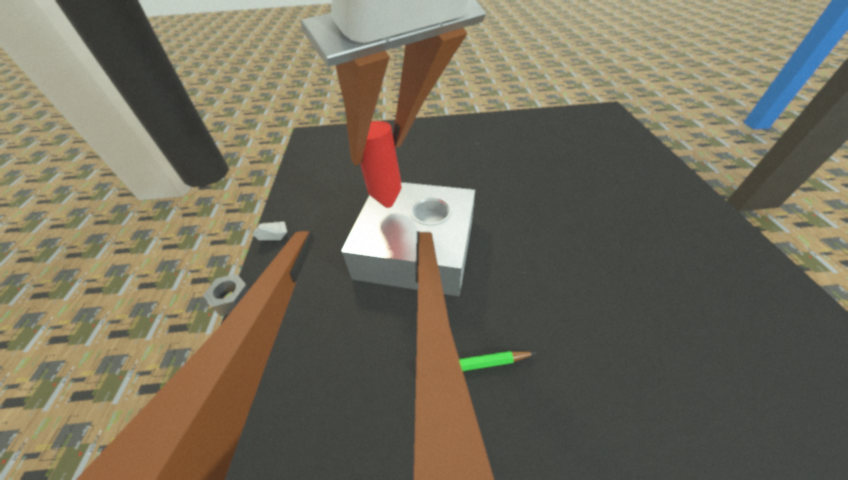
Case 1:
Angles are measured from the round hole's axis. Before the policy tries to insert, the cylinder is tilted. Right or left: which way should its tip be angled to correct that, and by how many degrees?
Left, 3.2 degrees

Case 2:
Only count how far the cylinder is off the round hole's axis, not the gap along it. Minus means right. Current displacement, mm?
40.5 mm

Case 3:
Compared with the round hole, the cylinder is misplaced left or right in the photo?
Left

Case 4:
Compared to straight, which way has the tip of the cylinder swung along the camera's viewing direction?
Toward the camera
